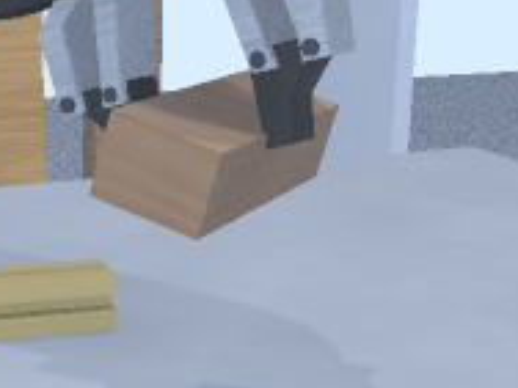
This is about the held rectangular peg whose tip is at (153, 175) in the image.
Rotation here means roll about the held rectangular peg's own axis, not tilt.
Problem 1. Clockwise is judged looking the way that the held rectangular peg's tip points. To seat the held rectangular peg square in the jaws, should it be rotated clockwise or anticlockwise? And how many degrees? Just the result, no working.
32° clockwise
